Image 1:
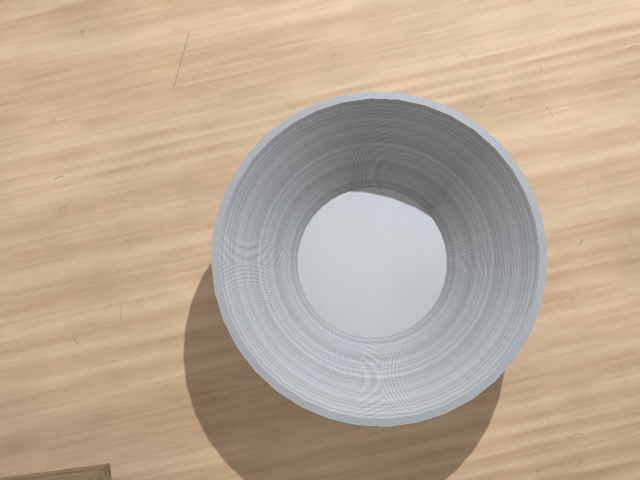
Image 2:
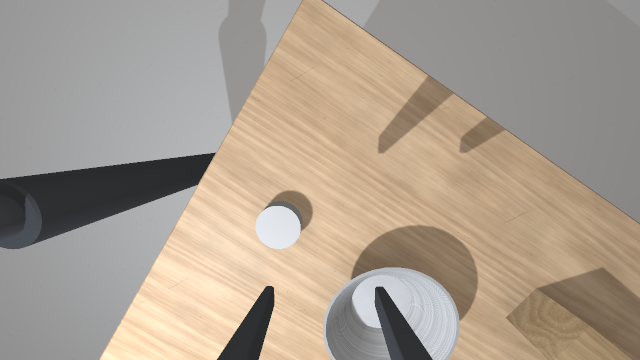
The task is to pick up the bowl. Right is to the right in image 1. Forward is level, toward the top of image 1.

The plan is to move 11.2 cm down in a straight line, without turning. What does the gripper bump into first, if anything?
Nothing
